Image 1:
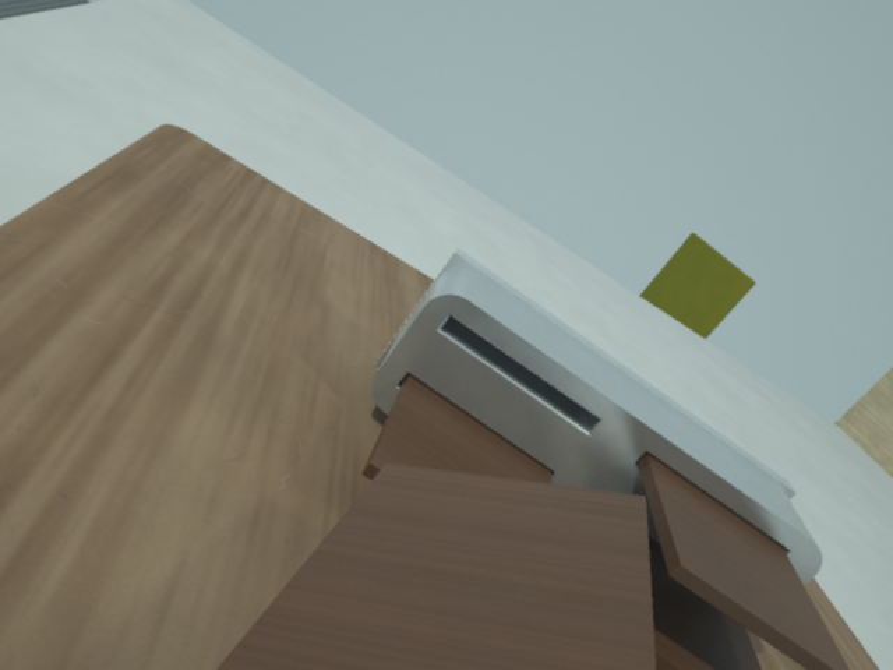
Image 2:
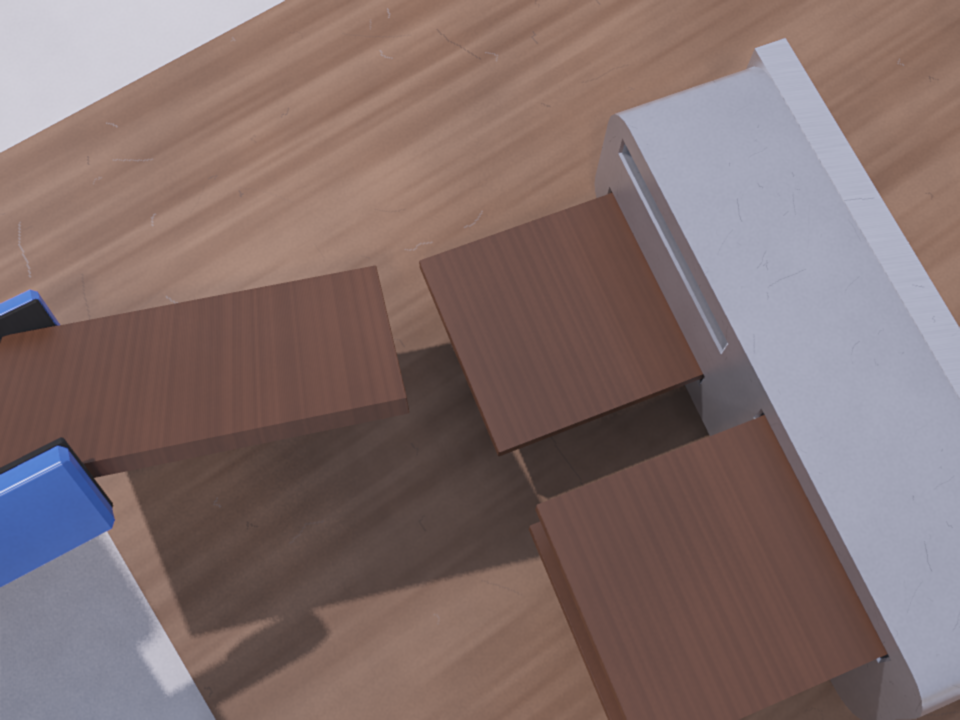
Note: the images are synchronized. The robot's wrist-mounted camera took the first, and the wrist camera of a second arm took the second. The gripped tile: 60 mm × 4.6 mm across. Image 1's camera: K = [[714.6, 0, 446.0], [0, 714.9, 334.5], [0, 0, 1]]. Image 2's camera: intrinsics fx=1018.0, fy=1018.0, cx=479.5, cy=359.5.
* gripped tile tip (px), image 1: [510, 487]
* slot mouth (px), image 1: [520, 375]
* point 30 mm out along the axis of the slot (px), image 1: [519, 413]
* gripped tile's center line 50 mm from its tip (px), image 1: [463, 615]
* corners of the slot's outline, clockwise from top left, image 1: [450, 315], [601, 420], [589, 433], [439, 330]
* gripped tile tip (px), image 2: [391, 332]
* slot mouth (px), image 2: [670, 243]
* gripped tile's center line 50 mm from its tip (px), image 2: [189, 372]
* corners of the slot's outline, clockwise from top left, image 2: [623, 141], [726, 342], [720, 351], [619, 153]
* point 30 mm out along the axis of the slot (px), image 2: [564, 282]
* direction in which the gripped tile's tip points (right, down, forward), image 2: [0.98, -0.20, 0.10]
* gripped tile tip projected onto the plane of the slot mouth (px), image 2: [667, 233]
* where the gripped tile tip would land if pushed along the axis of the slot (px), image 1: [517, 368]

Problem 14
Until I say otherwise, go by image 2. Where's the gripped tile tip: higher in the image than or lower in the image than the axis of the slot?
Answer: higher

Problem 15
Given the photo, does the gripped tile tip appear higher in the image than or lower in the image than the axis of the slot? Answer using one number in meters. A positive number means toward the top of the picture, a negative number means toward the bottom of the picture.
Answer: 0.0029

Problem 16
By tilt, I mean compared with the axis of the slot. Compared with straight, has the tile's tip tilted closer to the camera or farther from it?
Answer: Closer to the camera.

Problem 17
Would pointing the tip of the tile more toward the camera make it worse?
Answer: Yes

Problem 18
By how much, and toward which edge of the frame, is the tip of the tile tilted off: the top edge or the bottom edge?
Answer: 9° toward the bottom edge

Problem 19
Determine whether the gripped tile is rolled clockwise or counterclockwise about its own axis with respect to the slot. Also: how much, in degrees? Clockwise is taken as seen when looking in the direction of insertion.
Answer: counterclockwise, 34 degrees

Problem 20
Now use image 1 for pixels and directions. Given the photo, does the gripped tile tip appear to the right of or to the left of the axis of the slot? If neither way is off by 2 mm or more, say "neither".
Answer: neither

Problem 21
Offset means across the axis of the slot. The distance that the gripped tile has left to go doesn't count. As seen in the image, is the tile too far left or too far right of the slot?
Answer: Too far left
